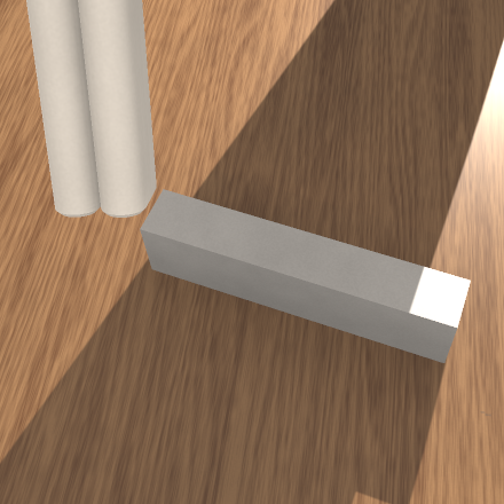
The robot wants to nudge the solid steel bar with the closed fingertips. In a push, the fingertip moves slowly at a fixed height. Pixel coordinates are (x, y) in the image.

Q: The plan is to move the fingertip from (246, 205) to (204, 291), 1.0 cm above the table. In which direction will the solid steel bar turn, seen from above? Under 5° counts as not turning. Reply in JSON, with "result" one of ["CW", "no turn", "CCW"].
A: {"result": "CCW"}
